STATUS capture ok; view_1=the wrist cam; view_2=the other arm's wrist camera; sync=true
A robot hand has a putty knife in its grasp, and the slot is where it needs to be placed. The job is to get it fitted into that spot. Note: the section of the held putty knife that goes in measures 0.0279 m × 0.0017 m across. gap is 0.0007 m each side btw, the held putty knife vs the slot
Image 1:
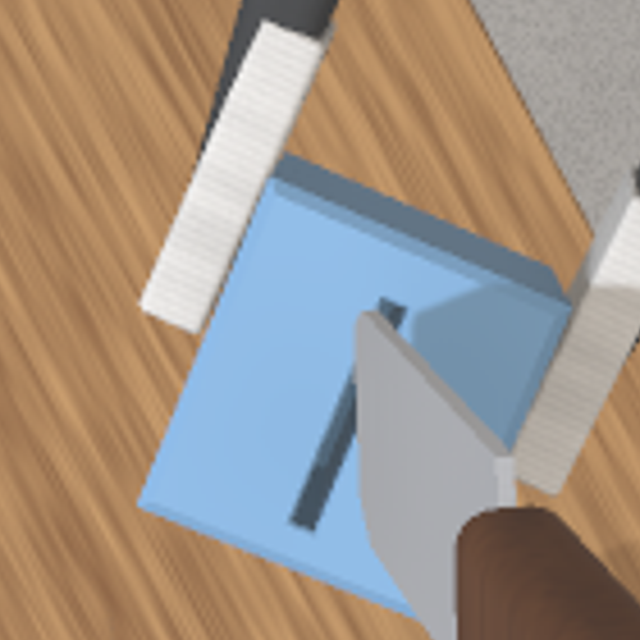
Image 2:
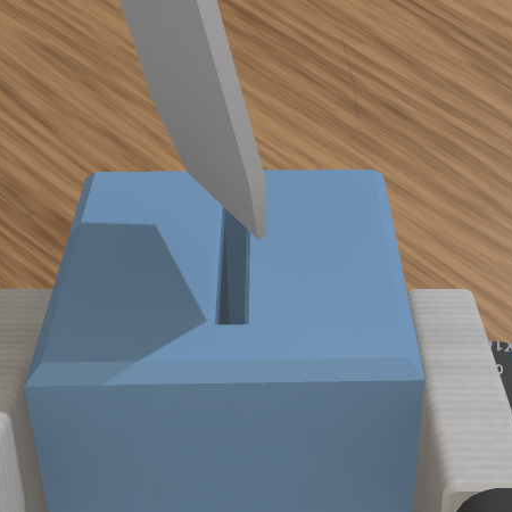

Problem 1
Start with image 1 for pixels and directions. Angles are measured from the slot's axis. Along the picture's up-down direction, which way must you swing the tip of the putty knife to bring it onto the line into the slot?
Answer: Downward
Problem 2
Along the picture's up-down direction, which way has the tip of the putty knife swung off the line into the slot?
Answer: Upward
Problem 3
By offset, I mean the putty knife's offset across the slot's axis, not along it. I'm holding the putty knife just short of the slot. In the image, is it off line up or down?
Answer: up
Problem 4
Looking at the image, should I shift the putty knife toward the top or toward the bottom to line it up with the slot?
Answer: Shift it toward the bottom of the image.
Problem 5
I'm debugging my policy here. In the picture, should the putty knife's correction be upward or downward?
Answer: Downward
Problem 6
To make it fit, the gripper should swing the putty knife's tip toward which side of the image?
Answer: Right
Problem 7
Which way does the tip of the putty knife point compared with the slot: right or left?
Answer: Left
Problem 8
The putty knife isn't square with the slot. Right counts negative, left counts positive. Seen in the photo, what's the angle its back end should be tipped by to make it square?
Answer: 11.6°
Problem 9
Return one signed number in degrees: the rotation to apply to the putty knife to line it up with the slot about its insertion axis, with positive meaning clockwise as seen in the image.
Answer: 24.7
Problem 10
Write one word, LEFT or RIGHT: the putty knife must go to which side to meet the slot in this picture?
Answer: LEFT
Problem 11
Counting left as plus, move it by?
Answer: 1.5 mm
